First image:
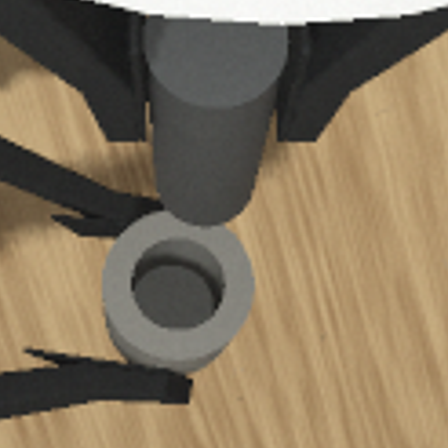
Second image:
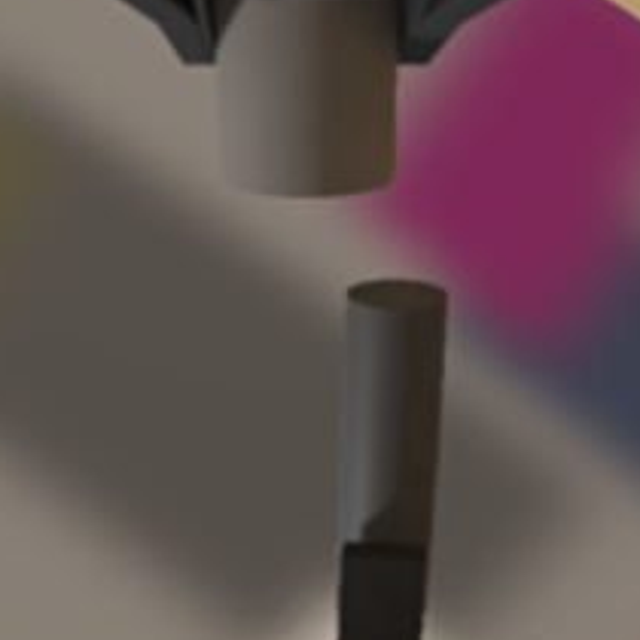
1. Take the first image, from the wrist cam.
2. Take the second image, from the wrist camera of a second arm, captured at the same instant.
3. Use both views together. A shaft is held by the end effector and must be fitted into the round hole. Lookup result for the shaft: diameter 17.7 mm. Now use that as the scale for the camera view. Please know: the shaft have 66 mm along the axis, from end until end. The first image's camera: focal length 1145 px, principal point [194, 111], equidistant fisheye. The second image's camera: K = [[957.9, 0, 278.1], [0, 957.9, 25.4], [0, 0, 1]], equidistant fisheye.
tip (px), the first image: [205, 178]
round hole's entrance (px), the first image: [178, 283]
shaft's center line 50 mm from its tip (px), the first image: [212, 83]
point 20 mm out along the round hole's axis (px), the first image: [183, 265]
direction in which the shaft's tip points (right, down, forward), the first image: [-0.01, 0.31, 0.95]
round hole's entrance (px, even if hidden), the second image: [306, 175]
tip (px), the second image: [397, 293]
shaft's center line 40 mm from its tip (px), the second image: [387, 495]
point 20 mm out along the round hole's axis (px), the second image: [305, 289]
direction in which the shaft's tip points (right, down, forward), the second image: [0.01, -1.00, -0.03]
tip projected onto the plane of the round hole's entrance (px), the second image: [400, 173]
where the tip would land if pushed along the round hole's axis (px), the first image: [197, 206]

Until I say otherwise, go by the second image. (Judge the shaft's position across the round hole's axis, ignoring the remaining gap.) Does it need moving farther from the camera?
No.

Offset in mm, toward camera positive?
-2.2 mm

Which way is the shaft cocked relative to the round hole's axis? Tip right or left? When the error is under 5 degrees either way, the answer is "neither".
neither

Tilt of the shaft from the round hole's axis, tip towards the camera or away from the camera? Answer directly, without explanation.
away

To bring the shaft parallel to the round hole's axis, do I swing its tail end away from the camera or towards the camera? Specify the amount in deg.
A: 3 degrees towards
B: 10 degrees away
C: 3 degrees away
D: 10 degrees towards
C
